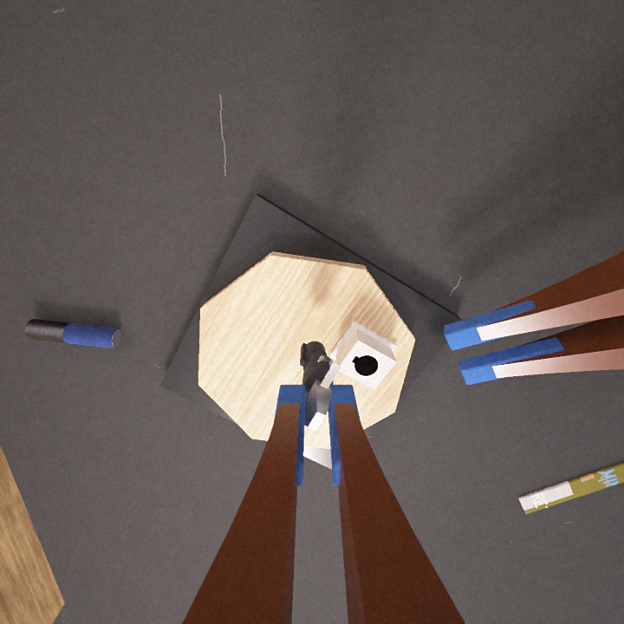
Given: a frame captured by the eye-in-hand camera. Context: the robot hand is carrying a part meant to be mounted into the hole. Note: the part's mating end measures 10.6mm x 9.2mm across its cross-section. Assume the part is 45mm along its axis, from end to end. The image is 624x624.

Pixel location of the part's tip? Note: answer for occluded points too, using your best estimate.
(314, 349)
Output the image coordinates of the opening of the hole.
(366, 365)
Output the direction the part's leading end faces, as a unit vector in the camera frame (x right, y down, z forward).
[-0.01, -0.39, 0.92]
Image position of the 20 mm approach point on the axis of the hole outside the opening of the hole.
(372, 392)
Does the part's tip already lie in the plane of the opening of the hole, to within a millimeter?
Yes
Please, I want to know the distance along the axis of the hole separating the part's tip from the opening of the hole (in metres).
0.0003 m
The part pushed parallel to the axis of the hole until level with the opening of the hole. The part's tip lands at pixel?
(314, 349)
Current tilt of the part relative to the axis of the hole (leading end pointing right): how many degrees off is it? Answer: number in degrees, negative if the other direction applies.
-2
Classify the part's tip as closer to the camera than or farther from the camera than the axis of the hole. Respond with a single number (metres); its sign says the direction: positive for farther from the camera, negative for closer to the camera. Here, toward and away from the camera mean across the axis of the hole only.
-0.0101
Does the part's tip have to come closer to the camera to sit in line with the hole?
No
